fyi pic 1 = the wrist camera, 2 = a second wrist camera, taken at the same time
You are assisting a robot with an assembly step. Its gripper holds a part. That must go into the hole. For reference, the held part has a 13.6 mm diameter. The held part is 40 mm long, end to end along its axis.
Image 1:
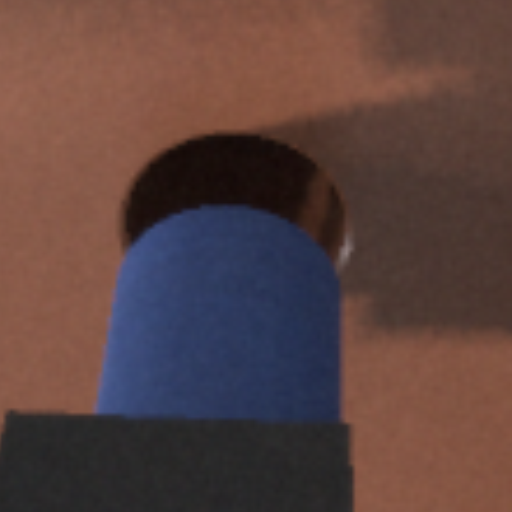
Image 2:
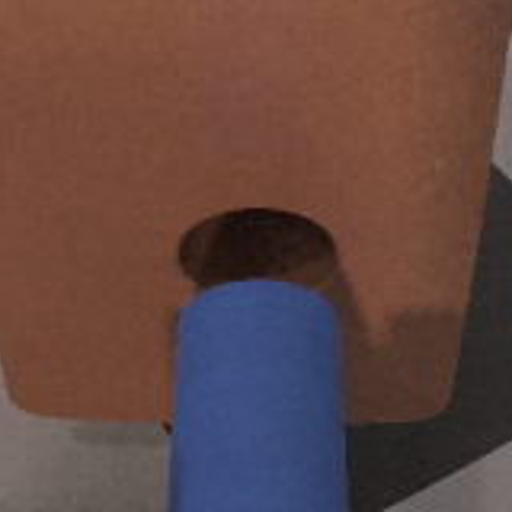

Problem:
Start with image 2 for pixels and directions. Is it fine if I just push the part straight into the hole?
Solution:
Yes. It's lined up and straight, so push it straight in.
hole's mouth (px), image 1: (235, 230)
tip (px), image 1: (228, 299)
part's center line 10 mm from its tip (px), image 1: (219, 406)
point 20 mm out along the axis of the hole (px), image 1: (217, 435)
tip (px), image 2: (259, 327)
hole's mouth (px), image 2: (257, 260)
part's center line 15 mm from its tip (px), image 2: (257, 474)
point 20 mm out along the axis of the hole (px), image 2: (257, 448)
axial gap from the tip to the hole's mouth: 0.8 cm
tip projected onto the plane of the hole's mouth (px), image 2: (259, 260)
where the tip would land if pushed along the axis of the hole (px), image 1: (234, 228)
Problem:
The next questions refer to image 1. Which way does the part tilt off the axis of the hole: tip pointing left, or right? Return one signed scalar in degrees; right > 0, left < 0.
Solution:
0
